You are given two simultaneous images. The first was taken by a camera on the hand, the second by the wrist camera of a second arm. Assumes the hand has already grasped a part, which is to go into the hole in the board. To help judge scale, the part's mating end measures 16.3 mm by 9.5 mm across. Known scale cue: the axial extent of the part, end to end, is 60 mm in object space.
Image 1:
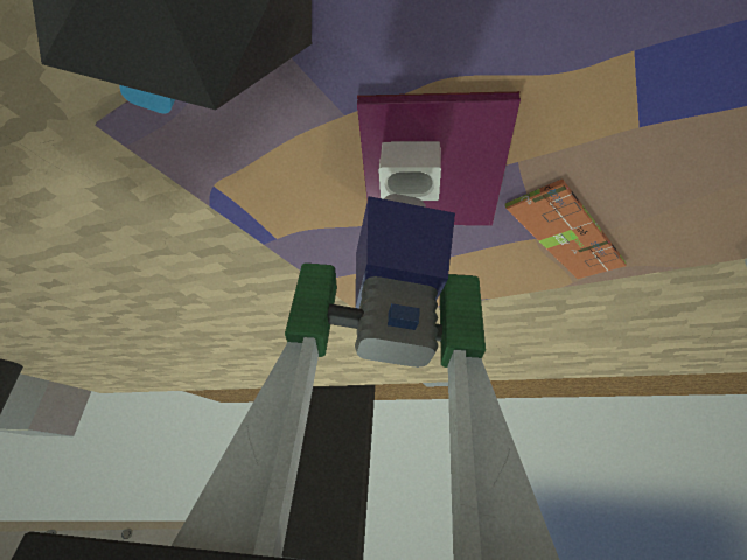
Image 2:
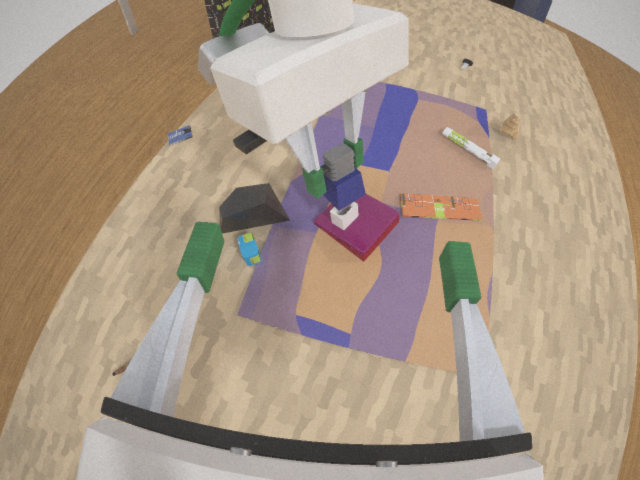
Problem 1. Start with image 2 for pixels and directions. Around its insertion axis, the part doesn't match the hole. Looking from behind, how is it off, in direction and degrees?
Clockwise by 14°
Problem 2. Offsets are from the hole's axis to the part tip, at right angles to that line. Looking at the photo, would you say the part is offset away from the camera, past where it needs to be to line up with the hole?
No
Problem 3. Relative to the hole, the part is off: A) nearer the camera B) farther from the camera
A
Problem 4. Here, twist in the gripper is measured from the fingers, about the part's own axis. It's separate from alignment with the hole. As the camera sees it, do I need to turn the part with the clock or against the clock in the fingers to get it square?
against
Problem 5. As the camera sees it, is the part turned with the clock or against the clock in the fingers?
with
